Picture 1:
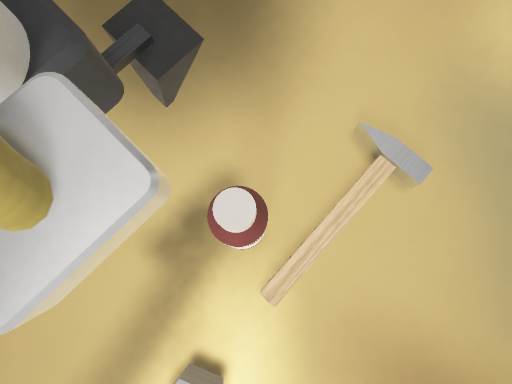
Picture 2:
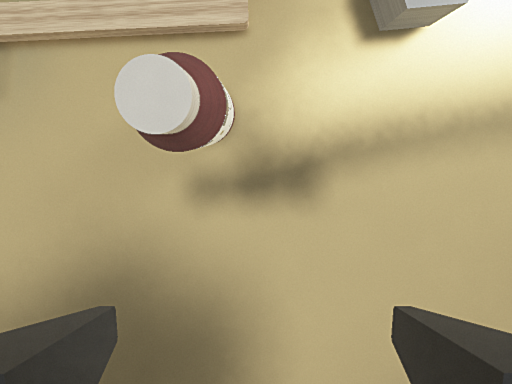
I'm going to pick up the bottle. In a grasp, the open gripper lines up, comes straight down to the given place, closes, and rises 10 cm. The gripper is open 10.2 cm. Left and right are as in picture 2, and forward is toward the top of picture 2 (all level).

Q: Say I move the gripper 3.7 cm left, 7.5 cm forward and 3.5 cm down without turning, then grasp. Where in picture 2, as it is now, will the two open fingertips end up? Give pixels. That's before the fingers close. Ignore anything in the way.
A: (50, 118) and (286, 118)

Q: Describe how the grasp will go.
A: It's held firmly, and lifts cleanly.

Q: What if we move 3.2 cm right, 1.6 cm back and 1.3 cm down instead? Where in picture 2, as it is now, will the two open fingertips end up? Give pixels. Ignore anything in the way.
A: (209, 340) and (453, 340)

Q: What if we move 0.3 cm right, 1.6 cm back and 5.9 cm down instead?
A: (167, 291) and (353, 291)

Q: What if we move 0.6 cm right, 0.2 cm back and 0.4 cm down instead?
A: (136, 321) and (402, 320)
